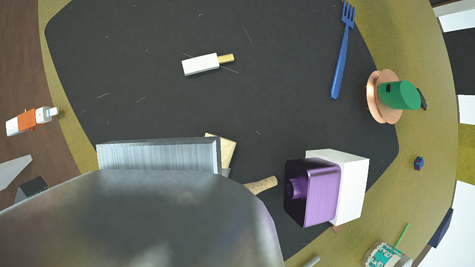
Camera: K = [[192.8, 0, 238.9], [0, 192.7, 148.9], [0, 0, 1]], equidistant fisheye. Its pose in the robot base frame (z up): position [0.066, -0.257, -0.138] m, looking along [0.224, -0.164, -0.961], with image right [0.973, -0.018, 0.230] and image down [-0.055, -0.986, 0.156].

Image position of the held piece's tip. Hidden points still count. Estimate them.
(274,180)
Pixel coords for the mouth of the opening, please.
(289,189)
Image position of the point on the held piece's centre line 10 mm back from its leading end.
(262,185)
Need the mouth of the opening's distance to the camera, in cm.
14.3 cm
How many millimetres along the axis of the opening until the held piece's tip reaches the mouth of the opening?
11.6 mm
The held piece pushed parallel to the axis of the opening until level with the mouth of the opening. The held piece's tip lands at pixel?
(289,178)
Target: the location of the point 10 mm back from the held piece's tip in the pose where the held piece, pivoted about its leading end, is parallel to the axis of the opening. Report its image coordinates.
(261,182)
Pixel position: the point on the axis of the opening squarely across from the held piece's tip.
(274,191)
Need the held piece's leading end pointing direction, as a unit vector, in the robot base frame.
[0.97, 0.21, -0.12]
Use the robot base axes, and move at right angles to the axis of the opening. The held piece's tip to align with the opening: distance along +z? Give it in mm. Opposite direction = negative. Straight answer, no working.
+0.1
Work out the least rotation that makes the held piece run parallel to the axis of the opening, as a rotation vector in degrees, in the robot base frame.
[0, -7, -11]
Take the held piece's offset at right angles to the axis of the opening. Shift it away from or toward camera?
Away
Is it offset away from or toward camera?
Toward
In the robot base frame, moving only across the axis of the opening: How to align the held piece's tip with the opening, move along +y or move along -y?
-y
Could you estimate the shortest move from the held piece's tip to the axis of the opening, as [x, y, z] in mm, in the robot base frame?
[0.1, -8.5, 0.1]
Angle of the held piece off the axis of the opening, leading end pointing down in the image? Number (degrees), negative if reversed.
-13
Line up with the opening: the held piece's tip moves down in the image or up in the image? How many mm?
7.9 mm down
